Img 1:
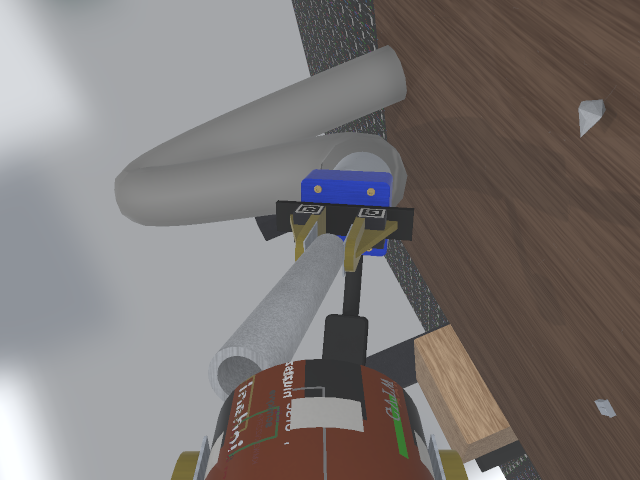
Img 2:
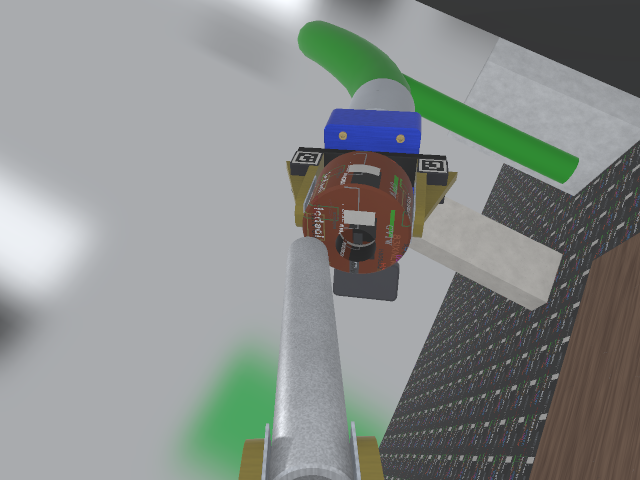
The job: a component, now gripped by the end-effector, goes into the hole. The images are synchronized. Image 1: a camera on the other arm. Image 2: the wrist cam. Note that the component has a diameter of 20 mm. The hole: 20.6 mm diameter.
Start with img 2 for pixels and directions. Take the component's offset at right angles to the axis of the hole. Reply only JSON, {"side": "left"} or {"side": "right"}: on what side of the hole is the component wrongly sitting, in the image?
{"side": "left"}
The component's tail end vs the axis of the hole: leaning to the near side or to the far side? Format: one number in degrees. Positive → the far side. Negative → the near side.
-16
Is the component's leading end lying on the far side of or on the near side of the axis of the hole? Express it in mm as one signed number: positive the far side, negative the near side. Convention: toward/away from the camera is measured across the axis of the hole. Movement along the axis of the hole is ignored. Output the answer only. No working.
5
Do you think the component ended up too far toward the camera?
No
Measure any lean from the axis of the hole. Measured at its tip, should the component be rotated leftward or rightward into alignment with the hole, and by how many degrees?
Rightward, 9°
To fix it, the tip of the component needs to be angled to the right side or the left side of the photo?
It needs to be angled to the right side.
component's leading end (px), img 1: [241, 379]
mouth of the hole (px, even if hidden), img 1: [319, 411]
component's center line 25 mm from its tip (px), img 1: [268, 338]
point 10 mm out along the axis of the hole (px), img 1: [319, 382]
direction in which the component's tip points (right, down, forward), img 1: [-0.21, 0.27, -0.94]
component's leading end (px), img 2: [307, 255]
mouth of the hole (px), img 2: [355, 245]
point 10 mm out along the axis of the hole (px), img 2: [353, 257]
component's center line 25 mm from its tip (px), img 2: [308, 279]
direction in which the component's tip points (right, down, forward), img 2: [-0.03, -0.40, 0.92]
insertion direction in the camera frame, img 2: [0.19, -0.59, 0.78]
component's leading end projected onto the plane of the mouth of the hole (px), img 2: [312, 241]
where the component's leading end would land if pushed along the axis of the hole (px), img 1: [234, 411]
